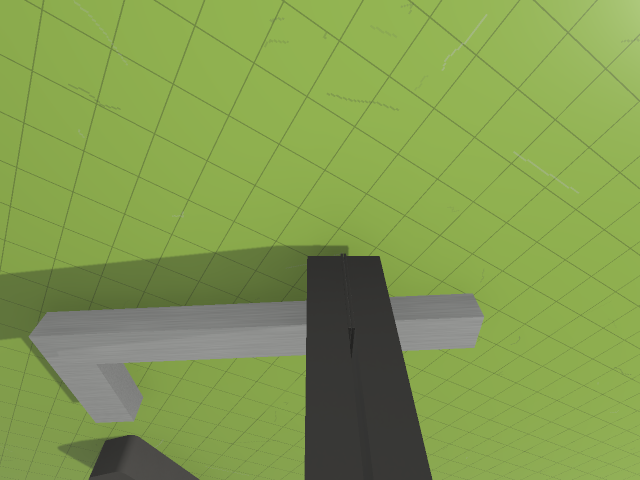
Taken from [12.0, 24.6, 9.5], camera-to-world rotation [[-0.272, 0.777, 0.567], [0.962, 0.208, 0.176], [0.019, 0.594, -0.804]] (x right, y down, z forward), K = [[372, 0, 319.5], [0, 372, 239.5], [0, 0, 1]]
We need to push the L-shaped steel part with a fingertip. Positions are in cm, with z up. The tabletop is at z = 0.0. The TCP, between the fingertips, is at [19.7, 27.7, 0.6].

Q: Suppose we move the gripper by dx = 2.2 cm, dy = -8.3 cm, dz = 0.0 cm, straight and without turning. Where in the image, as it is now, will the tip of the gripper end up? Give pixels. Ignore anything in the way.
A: [70, 280]

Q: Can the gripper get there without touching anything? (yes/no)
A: yes
